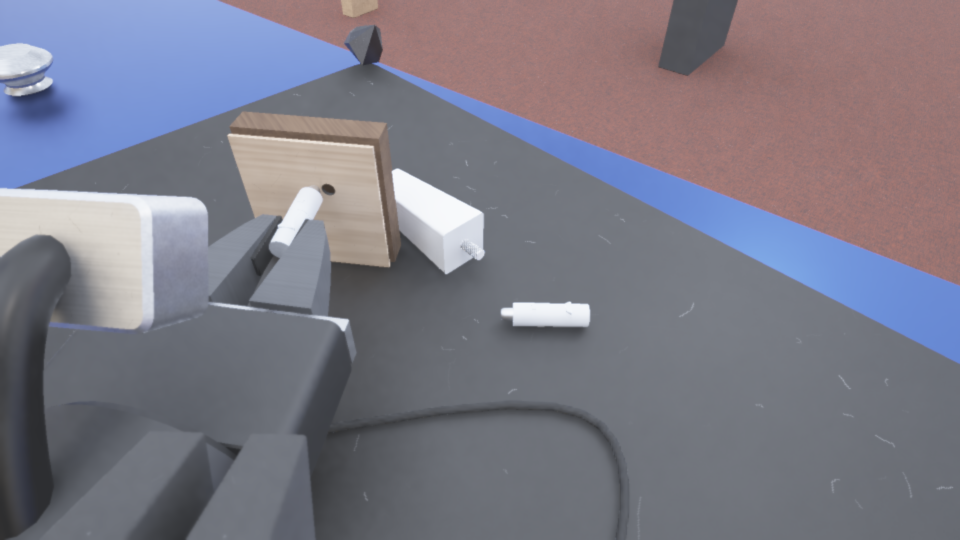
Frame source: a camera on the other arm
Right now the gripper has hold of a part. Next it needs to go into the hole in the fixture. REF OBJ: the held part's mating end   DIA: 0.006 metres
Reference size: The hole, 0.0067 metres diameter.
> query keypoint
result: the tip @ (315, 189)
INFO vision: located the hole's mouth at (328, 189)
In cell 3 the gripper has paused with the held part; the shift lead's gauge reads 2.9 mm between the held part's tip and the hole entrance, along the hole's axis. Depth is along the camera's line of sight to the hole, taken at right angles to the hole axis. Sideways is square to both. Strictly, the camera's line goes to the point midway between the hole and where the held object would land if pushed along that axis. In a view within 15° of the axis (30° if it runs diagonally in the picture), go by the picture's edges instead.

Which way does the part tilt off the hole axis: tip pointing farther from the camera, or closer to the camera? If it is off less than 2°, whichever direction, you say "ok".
closer
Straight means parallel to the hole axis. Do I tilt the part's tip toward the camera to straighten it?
No.
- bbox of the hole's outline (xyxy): [321, 183, 335, 195]
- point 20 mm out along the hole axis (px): (313, 216)
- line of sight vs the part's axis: 46°
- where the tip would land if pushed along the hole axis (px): (317, 185)
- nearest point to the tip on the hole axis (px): (326, 193)
